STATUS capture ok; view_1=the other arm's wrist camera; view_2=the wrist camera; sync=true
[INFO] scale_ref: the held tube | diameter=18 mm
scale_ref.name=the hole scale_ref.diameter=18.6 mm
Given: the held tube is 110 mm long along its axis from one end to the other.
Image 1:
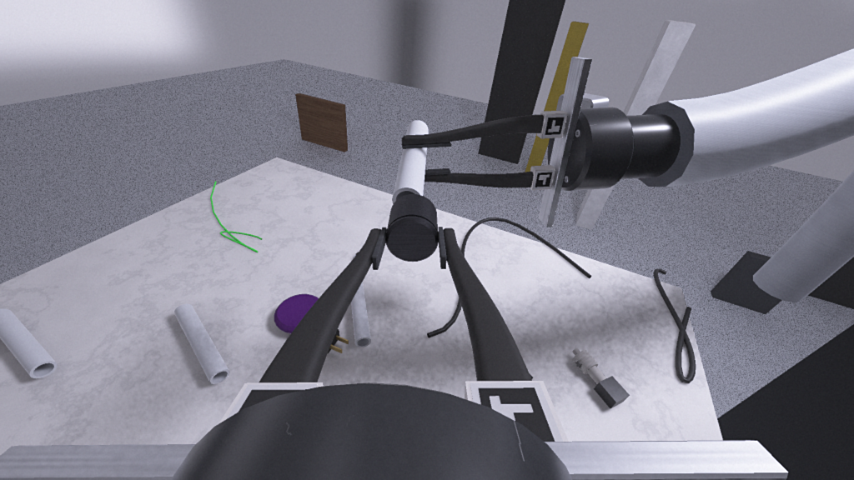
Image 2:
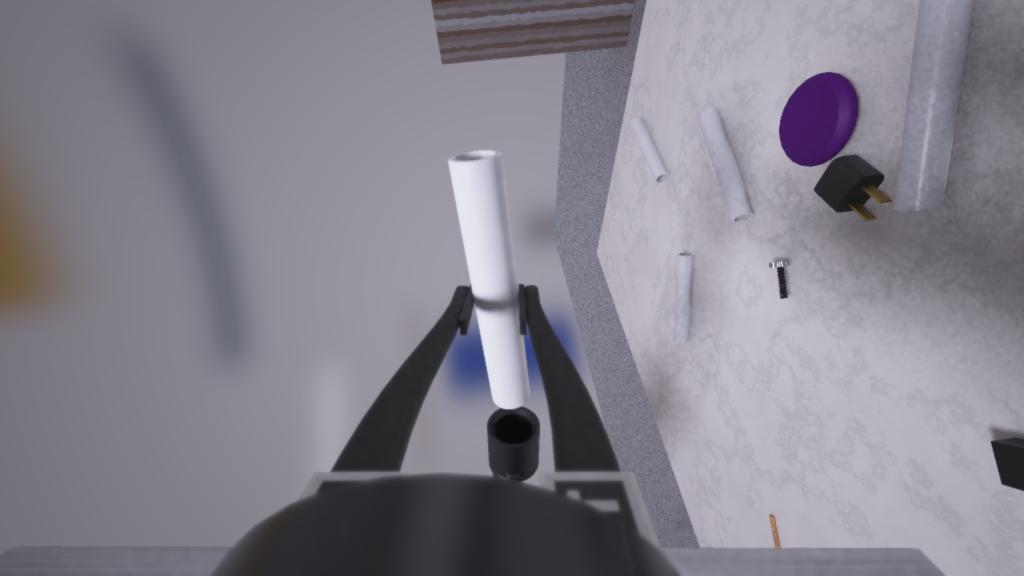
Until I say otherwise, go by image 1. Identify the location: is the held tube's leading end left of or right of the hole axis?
Left
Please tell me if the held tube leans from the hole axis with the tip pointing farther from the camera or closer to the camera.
Farther
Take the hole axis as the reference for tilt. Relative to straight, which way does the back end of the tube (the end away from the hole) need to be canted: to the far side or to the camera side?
Far side
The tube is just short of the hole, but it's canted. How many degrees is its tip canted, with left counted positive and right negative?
+1.5°
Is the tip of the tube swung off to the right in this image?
No.
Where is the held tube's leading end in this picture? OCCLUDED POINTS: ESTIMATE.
(407, 200)
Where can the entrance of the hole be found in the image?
(413, 215)
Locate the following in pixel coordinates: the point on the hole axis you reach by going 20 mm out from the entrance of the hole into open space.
(414, 199)
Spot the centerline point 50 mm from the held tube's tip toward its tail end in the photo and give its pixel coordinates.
(413, 162)
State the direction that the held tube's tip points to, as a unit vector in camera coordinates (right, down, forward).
[-0.03, 0.63, -0.77]
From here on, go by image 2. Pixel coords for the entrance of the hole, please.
(513, 425)
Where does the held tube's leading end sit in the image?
(511, 394)
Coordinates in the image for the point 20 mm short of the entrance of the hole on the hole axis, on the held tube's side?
(513, 394)
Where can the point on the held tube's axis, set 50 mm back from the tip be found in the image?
(497, 306)
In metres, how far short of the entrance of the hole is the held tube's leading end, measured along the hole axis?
0.0158 m
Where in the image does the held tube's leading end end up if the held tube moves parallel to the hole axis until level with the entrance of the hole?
(511, 418)
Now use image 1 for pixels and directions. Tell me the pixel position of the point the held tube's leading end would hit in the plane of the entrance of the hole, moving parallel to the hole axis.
(405, 213)
